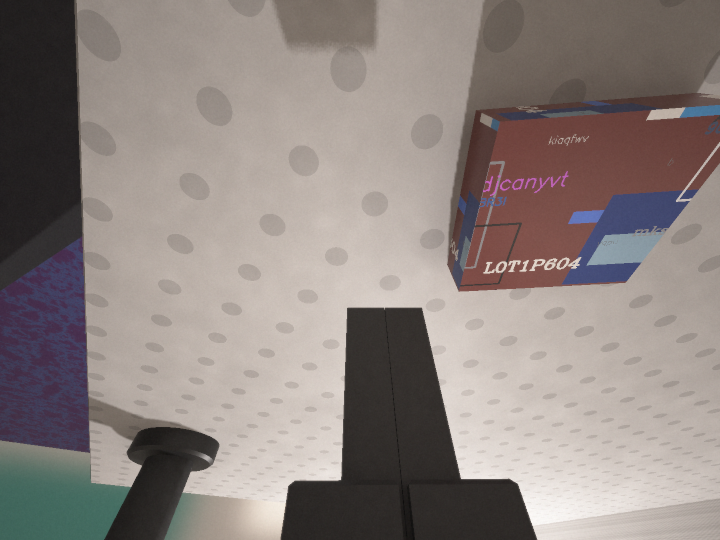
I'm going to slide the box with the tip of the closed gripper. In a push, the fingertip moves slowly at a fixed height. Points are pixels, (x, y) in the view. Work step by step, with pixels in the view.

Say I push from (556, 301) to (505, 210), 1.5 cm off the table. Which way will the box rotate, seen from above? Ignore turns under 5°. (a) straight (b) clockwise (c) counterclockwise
Center of mass: (560, 207)
Looking along the push, its line passes 1.9 cm left of the center of mass.
Pushing on the left turns it clockwise.
Answer: b
